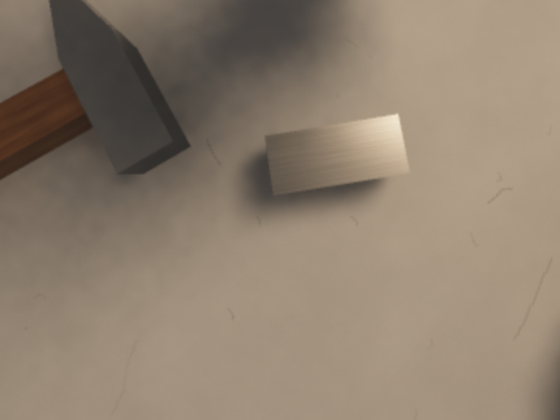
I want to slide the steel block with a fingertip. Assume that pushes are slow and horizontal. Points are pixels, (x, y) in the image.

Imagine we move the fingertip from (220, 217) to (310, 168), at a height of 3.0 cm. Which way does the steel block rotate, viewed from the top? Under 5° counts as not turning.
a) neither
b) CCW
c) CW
a
